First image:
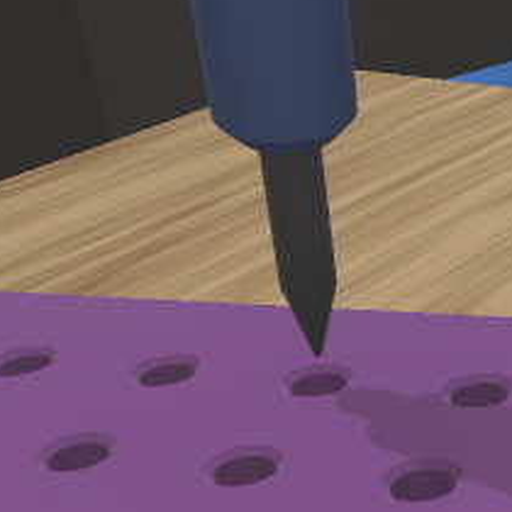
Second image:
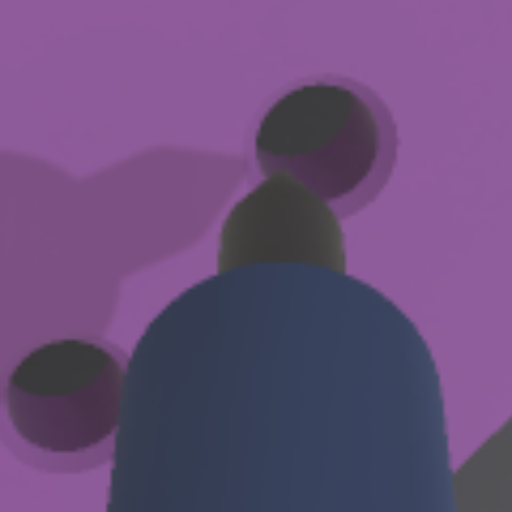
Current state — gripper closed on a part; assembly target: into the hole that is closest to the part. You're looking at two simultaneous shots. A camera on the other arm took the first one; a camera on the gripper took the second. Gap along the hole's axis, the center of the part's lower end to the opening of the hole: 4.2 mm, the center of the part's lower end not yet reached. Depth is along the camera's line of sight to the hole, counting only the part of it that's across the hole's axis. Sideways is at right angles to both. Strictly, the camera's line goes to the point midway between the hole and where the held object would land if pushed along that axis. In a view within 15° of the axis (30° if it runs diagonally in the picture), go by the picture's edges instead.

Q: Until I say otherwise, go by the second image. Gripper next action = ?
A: Swing the part's back end 9° to the right and 5° away from the viewer, pivoting on its tip. Shift the part 2.4 mm to the right and 1.5 mm away from the viewer. Then guide it straight in.
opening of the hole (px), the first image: (317, 379)
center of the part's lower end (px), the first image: (318, 354)
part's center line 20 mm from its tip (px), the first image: (294, 180)
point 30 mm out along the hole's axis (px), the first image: (263, 100)
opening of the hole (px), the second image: (320, 150)
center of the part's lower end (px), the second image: (281, 177)
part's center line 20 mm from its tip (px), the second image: (281, 342)
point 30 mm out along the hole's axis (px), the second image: (454, 402)
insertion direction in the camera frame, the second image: [-0.18, -0.39, 0.91]
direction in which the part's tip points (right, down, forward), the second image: [0.00, -0.38, 0.92]
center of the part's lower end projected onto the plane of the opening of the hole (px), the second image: (267, 147)
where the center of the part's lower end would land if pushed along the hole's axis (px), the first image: (324, 389)

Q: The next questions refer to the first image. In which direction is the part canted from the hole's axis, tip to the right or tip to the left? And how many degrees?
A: 3° left

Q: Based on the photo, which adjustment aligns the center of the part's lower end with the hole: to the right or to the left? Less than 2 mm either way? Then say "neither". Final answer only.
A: neither

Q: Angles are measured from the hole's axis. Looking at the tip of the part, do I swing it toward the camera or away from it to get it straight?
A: Toward

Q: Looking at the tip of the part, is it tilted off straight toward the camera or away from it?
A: Away
